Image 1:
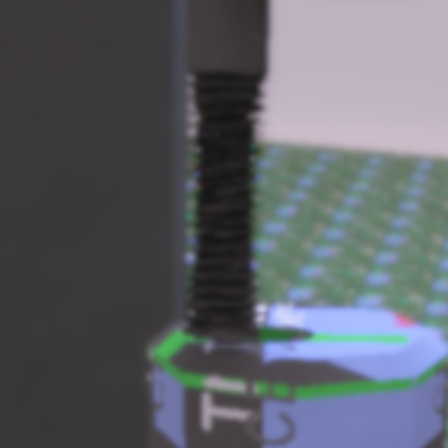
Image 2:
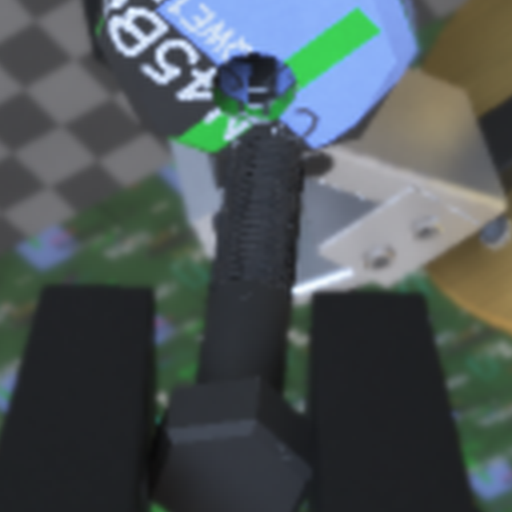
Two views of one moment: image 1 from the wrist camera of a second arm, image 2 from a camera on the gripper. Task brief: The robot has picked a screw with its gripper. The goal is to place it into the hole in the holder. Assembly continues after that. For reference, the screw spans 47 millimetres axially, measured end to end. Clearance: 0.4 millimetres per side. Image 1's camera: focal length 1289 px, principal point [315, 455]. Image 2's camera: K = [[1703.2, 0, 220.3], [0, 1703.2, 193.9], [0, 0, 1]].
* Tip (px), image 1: [221, 336]
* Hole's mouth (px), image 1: [272, 333]
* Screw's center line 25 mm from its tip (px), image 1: [227, 67]
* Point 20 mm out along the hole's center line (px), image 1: [273, 132]
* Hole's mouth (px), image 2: [253, 88]
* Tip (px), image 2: [266, 163]
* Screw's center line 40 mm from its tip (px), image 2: [235, 428]
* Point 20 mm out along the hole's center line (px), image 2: [252, 220]
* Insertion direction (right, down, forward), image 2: [0.02, -0.64, 0.76]
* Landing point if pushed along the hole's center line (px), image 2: [266, 155]
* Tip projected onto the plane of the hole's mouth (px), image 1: [221, 349]

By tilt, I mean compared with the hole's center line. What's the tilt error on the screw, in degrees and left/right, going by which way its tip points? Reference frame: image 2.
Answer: 4° right

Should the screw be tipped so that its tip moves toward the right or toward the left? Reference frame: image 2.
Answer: Its tip should move toward the left.

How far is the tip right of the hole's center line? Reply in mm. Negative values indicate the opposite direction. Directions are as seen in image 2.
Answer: 1

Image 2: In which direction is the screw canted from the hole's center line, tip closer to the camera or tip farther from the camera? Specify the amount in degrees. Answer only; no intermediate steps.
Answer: Farther, 6°

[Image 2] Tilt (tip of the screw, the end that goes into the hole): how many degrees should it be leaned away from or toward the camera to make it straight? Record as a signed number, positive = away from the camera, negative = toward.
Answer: -6°

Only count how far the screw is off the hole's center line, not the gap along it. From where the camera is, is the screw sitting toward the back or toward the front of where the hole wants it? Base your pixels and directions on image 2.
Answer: back

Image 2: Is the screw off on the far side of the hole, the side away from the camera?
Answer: Yes

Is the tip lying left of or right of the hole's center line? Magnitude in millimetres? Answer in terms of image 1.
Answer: Left, 5 mm

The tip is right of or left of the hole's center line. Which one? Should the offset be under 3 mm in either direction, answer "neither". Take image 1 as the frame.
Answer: Left
